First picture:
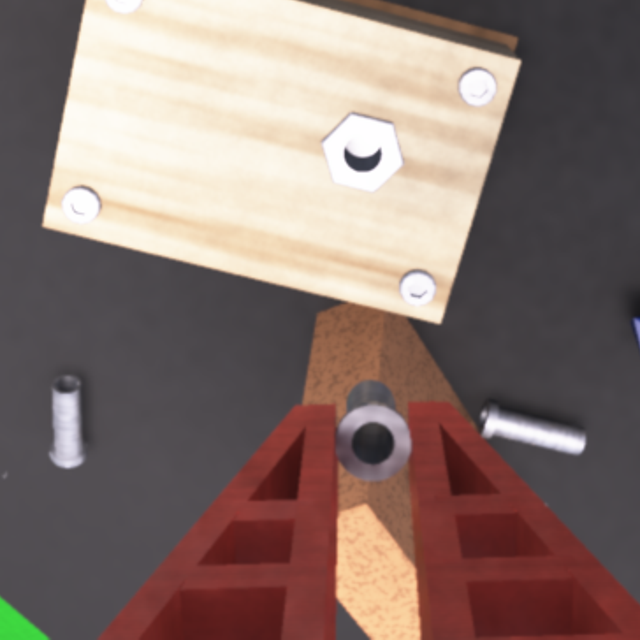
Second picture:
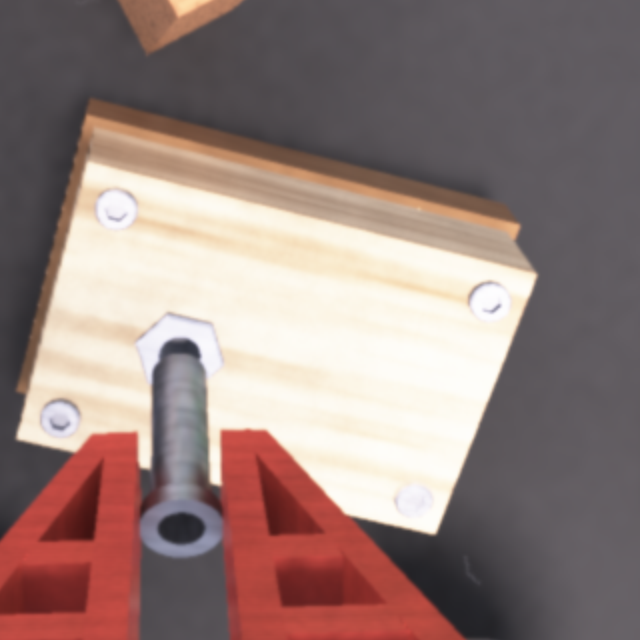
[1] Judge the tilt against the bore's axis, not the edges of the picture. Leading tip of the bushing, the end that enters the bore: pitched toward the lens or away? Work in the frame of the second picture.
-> Toward the lens

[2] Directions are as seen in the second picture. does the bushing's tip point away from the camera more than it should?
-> no

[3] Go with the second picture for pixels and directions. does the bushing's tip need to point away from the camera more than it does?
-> yes

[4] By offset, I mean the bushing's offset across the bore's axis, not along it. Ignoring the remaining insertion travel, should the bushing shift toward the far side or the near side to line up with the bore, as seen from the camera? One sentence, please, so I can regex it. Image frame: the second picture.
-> It should shift toward the far side.

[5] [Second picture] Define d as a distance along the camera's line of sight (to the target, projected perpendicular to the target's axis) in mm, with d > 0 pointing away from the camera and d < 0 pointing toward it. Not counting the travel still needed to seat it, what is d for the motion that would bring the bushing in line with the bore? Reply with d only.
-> 20.7

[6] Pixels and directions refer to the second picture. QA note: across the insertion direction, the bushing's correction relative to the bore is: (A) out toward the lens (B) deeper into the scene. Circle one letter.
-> B
